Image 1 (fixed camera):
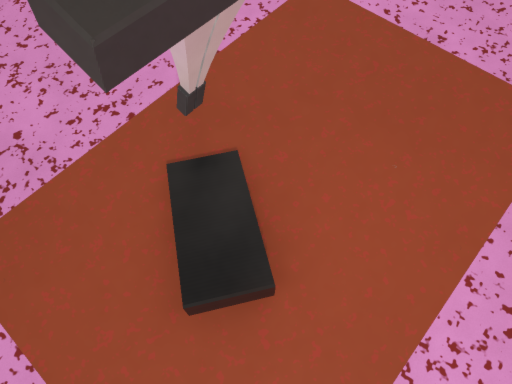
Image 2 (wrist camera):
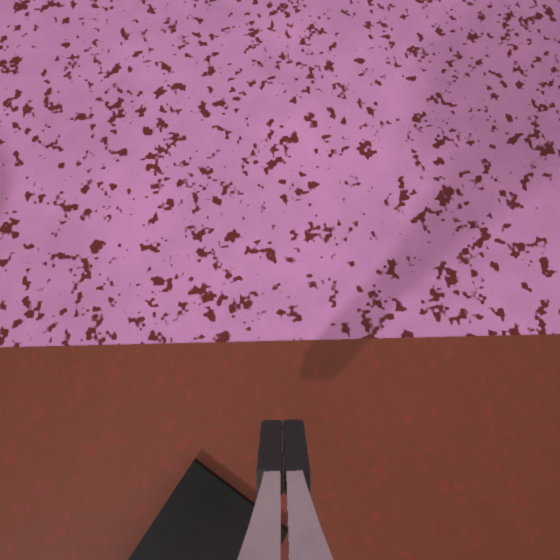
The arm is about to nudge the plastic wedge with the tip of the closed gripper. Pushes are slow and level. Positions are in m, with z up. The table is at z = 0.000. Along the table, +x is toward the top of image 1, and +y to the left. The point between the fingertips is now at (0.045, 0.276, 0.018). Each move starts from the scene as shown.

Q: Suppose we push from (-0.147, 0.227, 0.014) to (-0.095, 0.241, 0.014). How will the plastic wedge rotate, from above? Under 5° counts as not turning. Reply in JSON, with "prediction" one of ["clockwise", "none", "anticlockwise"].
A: {"prediction": "none"}

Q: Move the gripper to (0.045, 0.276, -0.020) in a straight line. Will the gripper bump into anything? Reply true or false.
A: true

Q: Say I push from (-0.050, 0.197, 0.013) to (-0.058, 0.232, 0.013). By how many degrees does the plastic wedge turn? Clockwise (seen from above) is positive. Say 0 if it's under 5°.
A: 0

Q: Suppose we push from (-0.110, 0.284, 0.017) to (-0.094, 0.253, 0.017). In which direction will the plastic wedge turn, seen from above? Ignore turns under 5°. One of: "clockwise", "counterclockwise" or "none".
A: counterclockwise

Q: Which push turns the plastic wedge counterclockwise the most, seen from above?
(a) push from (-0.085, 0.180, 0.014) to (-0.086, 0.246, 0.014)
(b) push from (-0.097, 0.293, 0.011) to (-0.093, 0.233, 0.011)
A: (b)

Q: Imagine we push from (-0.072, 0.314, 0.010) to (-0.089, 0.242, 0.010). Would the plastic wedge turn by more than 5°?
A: Yes
